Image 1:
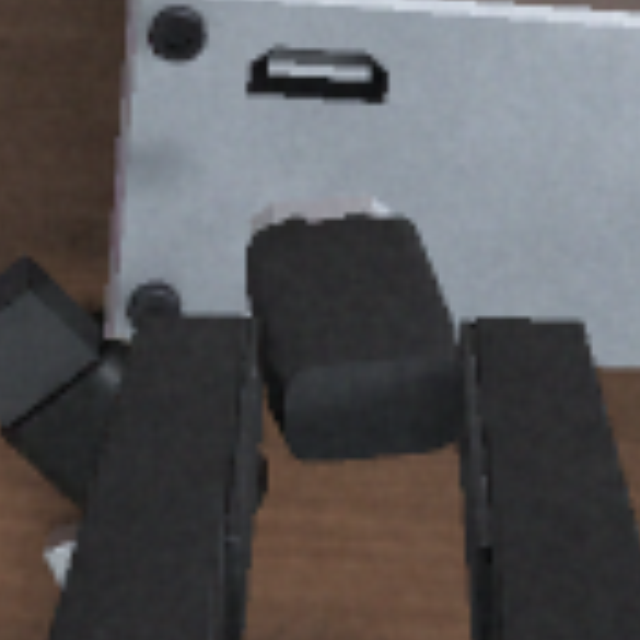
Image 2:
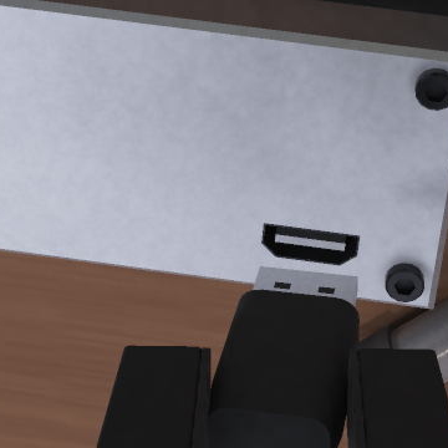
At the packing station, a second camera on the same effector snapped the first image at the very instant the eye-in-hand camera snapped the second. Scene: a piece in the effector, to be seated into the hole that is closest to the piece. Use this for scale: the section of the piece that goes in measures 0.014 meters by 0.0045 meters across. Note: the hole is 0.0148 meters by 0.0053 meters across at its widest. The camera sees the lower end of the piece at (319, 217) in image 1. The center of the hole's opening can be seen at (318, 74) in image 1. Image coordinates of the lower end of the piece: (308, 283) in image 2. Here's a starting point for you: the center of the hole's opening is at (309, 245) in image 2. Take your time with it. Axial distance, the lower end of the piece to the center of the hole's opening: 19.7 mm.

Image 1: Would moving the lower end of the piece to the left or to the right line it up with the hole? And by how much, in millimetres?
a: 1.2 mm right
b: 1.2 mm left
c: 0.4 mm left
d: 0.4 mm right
a

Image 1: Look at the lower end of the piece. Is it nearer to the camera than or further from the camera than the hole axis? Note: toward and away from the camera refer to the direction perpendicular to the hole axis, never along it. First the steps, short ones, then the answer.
Image 1: tip at (319, 217), hole at (318, 74)
Image 2: tip at (308, 283), hole at (309, 245)
Let g be the gap along the axis, d the offset away from image 1's camera, and s the offset to the right in image 1
s ≈ -1.2 mm
In image 1 it looks 14.0 mm out along the axis: 0.44 g + 0.9 d + 0.01 s = 14.0
In image 2 it looks 5.3 mm out along the axis: 0.53 g - 0.84 d + 0.12 s = 5.3
Solving: g = 19.7 mm, d = 5.9 mm
Answer: Further

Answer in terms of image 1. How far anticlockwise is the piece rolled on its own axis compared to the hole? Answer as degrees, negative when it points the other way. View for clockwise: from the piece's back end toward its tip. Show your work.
Across its tip, its midline runs from (249, 223) to (388, 212)
Matched to the hole, that would run from (249, 216) to (388, 218)
So it's rolled about 6° anticlockwise
Answer: 6

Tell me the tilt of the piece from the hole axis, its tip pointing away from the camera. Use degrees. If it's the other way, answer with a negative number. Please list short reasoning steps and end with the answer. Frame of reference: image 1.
If it were straight, the piece would be seen about 31° from end-on
It's seen about 30° from end-on
Its back end leans 31 - 30 = 1° nearer to the camera, so its tip points further from the camera
Answer: 1

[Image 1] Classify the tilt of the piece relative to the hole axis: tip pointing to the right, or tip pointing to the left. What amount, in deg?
Left, 6°

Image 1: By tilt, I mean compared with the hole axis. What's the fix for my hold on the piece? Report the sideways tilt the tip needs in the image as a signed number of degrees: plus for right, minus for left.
6°
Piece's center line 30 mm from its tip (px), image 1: (369, 394)
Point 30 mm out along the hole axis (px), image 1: (332, 218)
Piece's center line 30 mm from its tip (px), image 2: (271, 429)
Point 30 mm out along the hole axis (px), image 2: (298, 363)
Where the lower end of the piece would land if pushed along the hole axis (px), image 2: (315, 212)
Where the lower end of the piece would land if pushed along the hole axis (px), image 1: (311, 124)

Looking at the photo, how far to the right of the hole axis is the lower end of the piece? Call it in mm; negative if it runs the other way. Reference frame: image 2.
0.4
